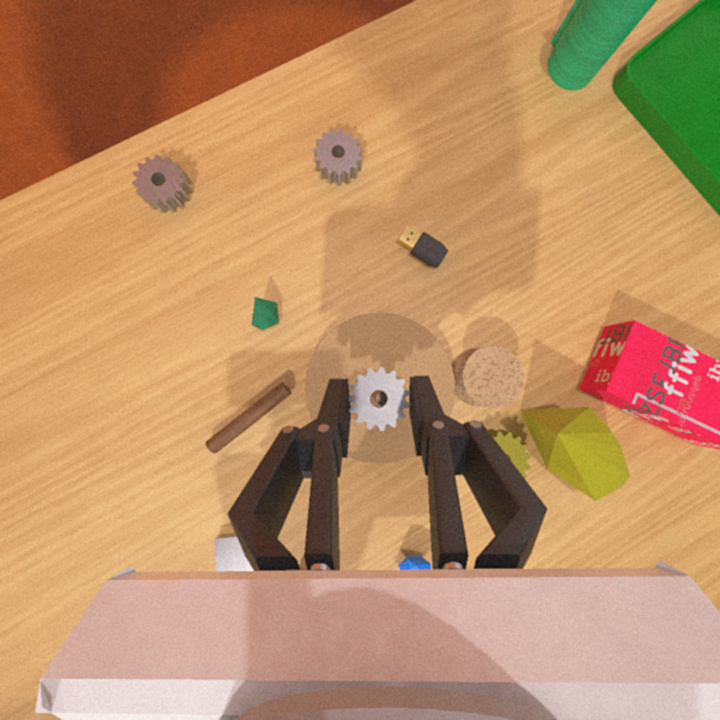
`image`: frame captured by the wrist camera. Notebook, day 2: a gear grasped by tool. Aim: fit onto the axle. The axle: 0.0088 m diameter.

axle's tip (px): (383, 398)
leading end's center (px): (378, 398)
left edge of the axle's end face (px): (375, 398)
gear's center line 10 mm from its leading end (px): (378, 398)
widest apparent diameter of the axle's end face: 15 px
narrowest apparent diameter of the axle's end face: 15 px
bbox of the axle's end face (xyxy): [376, 391, 390, 406]
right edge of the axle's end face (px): (390, 398)
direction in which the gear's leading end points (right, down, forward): [0.05, 0.10, 0.99]
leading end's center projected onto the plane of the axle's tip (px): (378, 397)
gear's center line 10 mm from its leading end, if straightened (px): (380, 399)

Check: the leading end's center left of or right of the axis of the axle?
left

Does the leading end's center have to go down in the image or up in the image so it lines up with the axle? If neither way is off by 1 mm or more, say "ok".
ok
